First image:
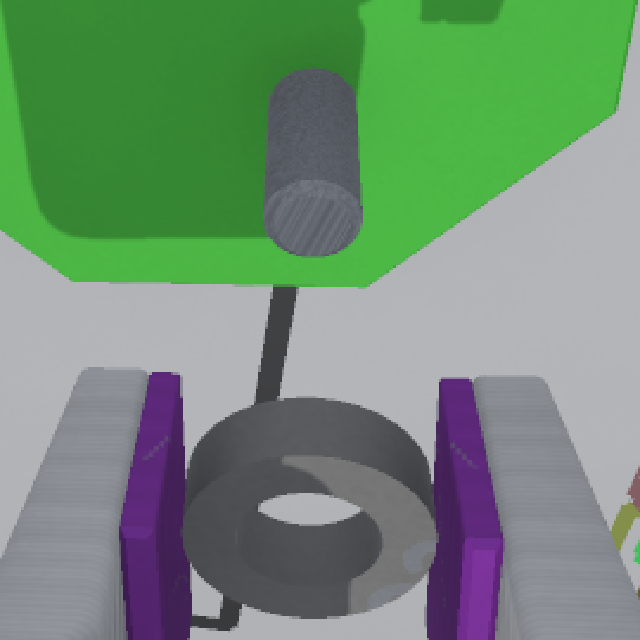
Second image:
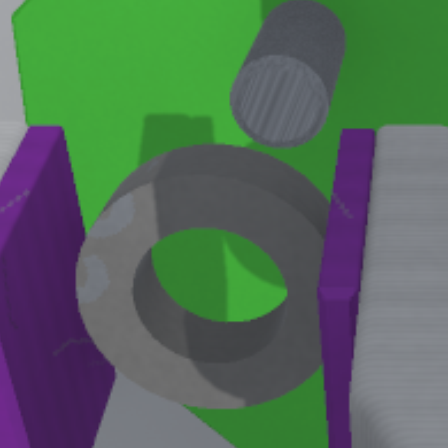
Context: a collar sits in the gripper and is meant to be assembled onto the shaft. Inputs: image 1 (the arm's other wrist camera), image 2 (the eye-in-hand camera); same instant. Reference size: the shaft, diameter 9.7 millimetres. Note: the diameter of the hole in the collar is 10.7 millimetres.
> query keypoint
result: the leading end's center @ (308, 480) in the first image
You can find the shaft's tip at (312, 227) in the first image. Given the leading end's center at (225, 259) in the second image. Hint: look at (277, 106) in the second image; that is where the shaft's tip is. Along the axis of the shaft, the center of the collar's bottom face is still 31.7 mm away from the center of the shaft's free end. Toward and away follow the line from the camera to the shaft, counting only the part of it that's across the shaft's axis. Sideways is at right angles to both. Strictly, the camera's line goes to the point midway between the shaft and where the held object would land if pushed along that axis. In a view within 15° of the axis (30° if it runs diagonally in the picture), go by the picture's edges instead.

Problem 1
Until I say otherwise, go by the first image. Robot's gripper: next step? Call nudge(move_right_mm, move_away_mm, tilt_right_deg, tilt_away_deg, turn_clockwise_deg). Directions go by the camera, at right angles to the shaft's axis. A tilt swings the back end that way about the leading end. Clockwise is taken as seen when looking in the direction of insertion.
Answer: nudge(0.3, 0.3, 0, 0, 0)
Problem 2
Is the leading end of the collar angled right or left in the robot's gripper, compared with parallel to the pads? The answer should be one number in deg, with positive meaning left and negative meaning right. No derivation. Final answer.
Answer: 0
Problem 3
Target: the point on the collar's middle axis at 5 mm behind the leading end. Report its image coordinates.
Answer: (308, 532)
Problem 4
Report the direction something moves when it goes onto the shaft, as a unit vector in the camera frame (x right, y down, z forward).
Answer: [0.09, -0.60, 0.79]
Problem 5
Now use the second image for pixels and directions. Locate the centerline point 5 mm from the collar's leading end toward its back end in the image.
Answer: (212, 291)
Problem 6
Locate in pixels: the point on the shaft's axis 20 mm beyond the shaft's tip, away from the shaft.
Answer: (245, 190)
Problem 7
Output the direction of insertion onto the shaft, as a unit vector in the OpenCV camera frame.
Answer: [-0.01, -0.43, 0.90]
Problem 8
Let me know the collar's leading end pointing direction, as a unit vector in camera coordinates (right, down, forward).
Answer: [0.00, -0.43, 0.90]
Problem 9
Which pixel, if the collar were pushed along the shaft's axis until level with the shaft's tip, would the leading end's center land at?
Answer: (281, 109)
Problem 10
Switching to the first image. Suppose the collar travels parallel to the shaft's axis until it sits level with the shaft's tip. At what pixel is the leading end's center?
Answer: (309, 224)
